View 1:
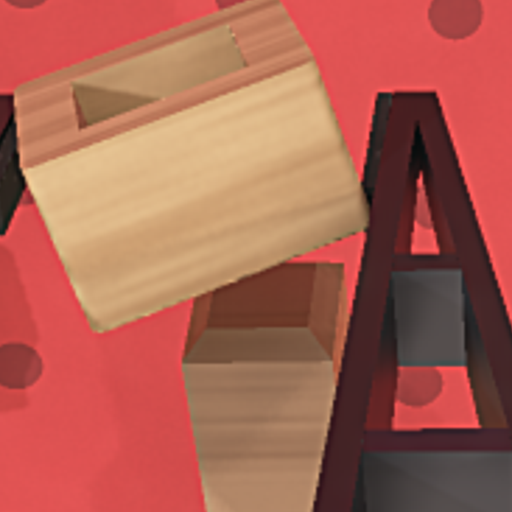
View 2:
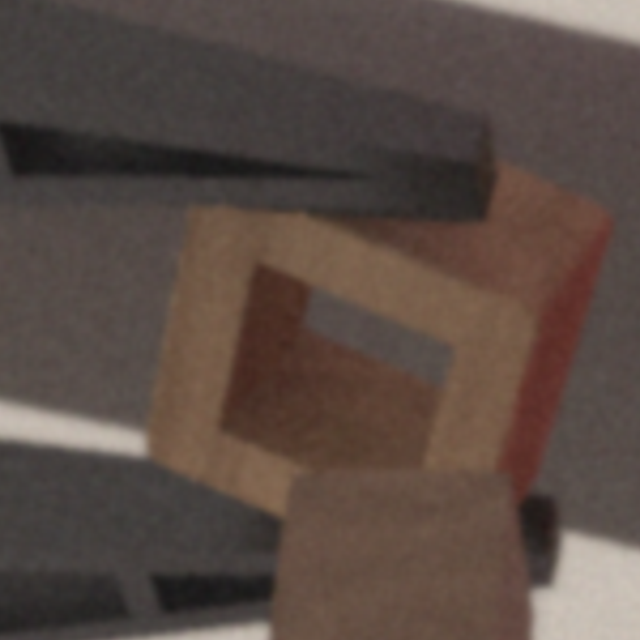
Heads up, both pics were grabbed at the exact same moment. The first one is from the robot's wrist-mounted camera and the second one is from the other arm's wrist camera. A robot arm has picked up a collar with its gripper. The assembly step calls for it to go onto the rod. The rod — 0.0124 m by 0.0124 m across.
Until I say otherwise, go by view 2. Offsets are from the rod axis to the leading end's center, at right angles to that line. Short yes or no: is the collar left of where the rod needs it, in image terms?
Yes
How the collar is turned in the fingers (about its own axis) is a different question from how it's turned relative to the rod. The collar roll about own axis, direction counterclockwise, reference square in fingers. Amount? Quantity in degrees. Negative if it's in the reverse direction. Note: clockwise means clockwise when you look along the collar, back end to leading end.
16
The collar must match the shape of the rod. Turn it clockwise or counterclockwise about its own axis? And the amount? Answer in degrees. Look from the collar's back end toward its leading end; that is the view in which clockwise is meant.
18 degrees clockwise
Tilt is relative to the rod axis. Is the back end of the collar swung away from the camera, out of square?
Yes
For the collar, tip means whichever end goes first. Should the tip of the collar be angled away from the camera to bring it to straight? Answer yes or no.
yes
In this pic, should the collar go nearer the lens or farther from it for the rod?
Nearer
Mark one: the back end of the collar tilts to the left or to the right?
right
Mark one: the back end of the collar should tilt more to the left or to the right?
left
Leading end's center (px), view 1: (220, 232)
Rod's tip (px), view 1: (262, 294)
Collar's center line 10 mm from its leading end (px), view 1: (173, 117)
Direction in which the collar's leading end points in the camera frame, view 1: [0.28, 0.88, 0.38]
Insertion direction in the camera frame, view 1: [0.01, 0.78, 0.62]
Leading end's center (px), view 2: (334, 389)
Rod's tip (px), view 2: (419, 520)
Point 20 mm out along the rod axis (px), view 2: (445, 278)
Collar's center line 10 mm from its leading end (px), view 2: (394, 312)
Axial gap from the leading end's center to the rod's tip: 12.0 mm
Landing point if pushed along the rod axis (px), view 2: (314, 537)
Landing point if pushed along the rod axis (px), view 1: (237, 346)
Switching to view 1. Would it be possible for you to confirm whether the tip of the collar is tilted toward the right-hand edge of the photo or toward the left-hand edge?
It is tilted toward the right-hand edge.
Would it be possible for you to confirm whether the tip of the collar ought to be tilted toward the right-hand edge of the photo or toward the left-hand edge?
It ought to be tilted toward the left-hand edge.
